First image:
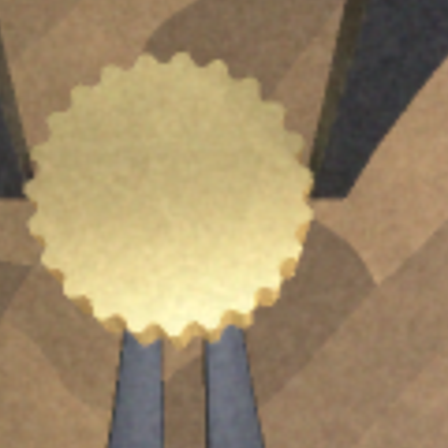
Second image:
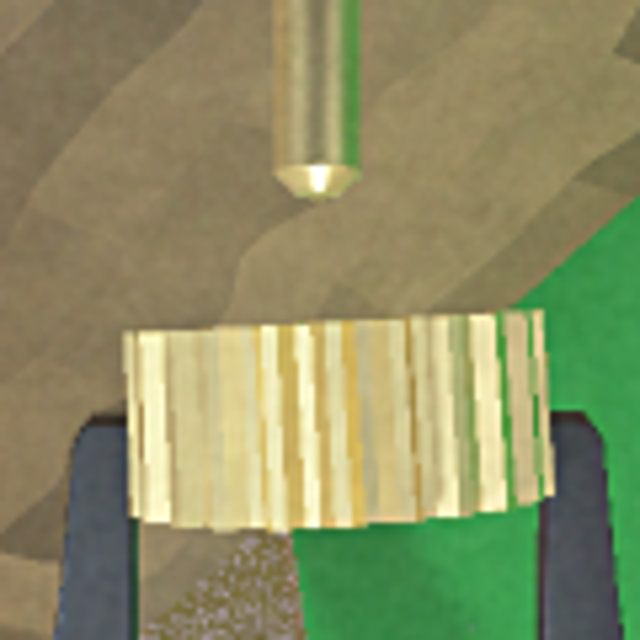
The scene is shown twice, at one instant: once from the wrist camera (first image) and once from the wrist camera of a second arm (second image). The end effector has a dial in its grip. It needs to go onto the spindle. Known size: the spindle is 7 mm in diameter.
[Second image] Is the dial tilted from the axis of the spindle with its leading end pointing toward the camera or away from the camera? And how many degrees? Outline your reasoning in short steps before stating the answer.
If it were straight, the dial would be seen about 82° from end-on
It's seen about 90° from end-on
Its back end leans 90 - 82 = 8° away from the camera, so its leading end points toward the camera
Final answer: toward, 8°
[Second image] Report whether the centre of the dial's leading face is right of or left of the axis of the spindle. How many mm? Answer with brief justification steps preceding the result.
Leading end at [333, 322], spindle at [318, 194]
Gap along the axis ≈ 9.6 mm
Pushed straight on, it lands at [332, 209]
Its miss has a component of 14.3 px right
Scale that way ≈ 12.05 px/mm
Offset = 14.3 / 12.05 = 1.2 mm
Final answer: right, 1.2 mm
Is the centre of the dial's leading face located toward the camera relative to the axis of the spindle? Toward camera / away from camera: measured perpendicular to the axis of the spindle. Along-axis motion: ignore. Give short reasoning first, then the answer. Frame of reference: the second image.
Leading end at [333, 322], spindle at [318, 194]
Gap along the axis ≈ 9.6 mm
Pushed straight on, it lands at [332, 209]
Its miss has a component of 15.5 px away from the camera
Scale that way ≈ 2.55 px/mm
Offset = 15.5 / 2.55 = 6.1 mm
Final answer: no
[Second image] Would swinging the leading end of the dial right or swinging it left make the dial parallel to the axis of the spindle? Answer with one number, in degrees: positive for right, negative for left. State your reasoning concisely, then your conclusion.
Leading end at [333, 322]
10 mm back along its center line: [340, 443]
If it were straight, that would be at [333, 443]
The difference has a component of 6.4 px right
At about 12.14 px/mm, that's 6.4 / 12.14 = 0.5 mm
Its back end leans asin(0.5 / 10) = 3° that way, so its leading end points left
Final answer: 3
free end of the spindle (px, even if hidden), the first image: [183, 267]
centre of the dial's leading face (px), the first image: [174, 218]
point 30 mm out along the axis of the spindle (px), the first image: [187, 257]
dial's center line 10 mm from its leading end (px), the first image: [170, 201]
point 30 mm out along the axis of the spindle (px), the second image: [319, 576]
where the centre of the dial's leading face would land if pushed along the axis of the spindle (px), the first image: [174, 224]
